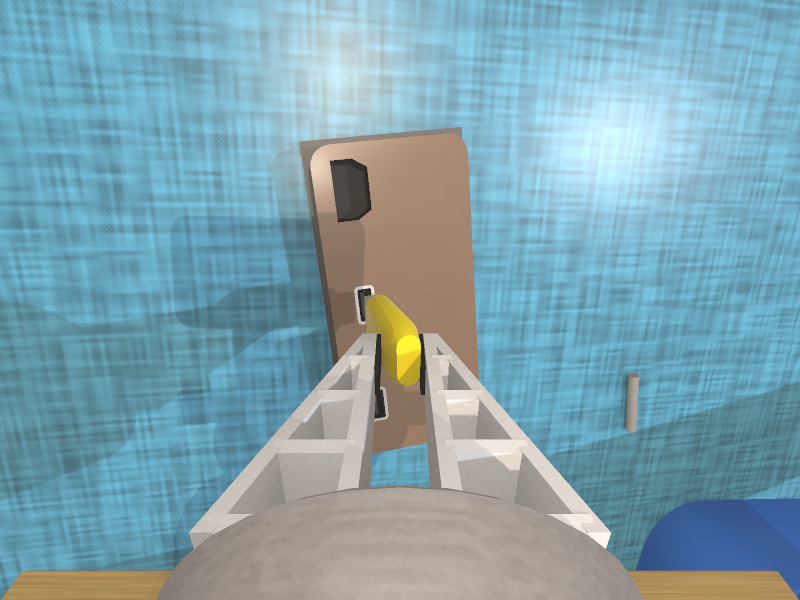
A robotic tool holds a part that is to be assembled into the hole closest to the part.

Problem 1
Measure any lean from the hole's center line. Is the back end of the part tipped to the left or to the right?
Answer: right

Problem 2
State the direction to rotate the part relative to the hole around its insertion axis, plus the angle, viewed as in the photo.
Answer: counterclockwise, 5°

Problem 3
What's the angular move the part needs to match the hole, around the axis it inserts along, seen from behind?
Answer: 5 degrees counterclockwise

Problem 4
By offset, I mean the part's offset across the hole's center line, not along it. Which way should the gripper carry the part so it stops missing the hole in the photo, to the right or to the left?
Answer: It should carry it to the left.

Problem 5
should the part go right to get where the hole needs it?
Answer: no

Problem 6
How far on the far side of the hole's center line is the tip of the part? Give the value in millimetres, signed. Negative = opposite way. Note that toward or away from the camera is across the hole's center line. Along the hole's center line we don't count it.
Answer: 0.0

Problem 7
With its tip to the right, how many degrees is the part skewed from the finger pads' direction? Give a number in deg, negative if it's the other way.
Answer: -16

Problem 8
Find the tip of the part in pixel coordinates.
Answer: (370, 311)

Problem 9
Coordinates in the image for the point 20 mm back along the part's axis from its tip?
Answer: (384, 329)

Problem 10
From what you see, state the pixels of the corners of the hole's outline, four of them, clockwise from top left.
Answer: (357, 289), (370, 287), (374, 319), (361, 321)

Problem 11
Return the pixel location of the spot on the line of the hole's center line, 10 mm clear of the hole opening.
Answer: (369, 313)

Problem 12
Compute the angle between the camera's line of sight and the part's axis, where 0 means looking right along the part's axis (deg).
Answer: 21

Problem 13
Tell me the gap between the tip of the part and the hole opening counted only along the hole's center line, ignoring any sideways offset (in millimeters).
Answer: 9.3

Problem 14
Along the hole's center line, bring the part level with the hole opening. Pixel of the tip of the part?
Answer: (367, 304)

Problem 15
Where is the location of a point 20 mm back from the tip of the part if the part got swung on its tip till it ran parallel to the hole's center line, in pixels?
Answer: (378, 330)

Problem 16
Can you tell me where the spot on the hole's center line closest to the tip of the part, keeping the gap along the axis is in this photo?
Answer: (368, 312)

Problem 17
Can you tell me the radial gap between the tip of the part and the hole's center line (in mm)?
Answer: 0.8
